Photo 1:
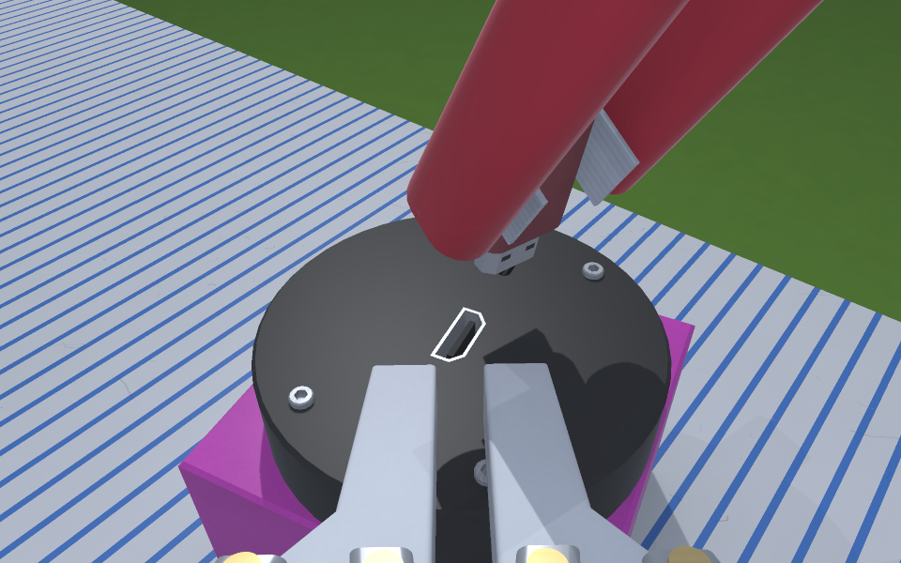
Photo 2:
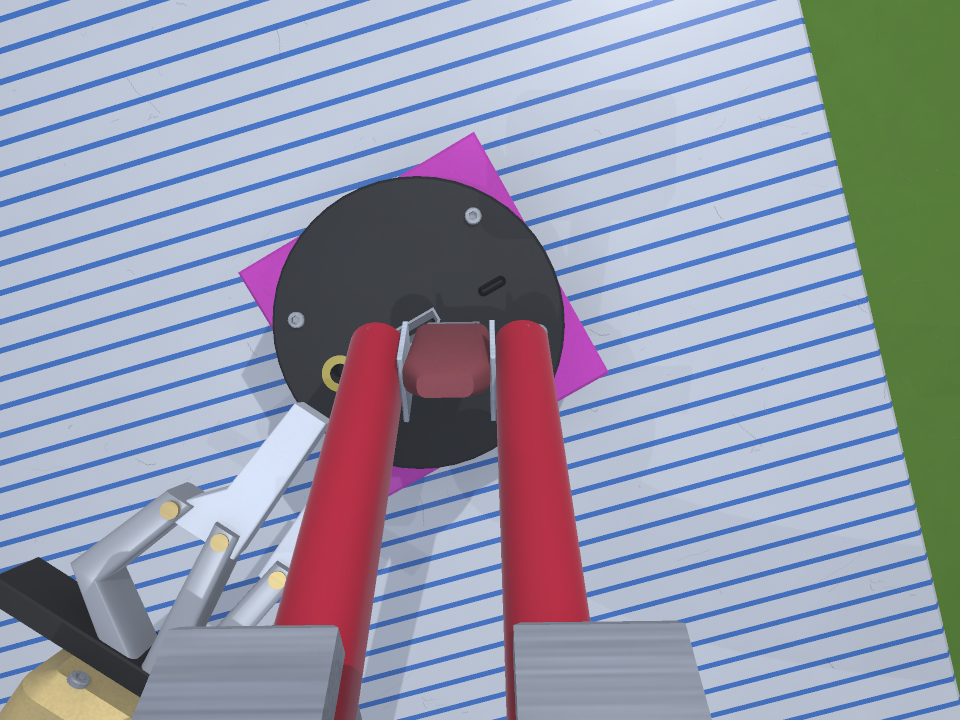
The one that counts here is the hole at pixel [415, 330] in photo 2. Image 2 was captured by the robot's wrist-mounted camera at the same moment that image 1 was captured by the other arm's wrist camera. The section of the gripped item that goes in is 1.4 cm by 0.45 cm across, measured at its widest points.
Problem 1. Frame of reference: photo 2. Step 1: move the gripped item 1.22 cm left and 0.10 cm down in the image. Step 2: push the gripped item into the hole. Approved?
Not yet. Swing the gripped item's rear end 11.6° up in the image, pivoting on its tip. Turn it 29.0° counterclockwise, as seen from its rear end. Then make that move, and guide it straight in.
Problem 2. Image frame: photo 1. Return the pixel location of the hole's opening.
[461, 335]
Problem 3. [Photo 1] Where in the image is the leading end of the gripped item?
[507, 259]
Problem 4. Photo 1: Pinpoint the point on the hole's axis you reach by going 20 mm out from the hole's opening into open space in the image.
[461, 261]
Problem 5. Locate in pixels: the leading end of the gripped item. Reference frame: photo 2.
[453, 329]
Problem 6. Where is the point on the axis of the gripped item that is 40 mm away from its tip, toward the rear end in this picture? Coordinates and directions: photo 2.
[446, 377]
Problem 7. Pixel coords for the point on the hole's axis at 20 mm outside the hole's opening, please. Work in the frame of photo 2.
[406, 334]
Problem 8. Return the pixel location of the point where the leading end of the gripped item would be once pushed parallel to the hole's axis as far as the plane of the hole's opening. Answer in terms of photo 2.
[456, 326]
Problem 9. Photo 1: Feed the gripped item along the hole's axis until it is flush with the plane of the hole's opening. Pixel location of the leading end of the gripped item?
[504, 310]
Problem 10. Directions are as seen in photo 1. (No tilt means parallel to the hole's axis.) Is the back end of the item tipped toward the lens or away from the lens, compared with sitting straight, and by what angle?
Toward the lens, 8.8°
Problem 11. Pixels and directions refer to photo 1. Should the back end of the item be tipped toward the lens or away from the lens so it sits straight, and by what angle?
Away from the lens, 8.8°
